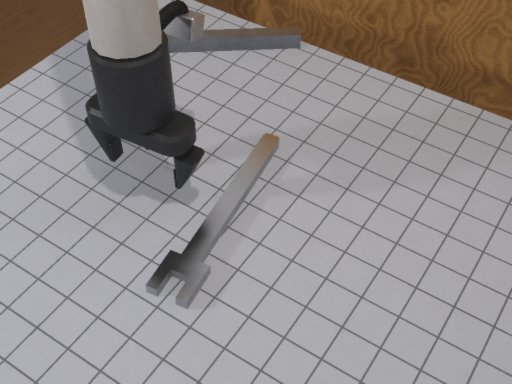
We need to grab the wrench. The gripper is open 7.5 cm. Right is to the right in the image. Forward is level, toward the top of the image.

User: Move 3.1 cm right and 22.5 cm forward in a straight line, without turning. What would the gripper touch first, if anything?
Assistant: Nothing
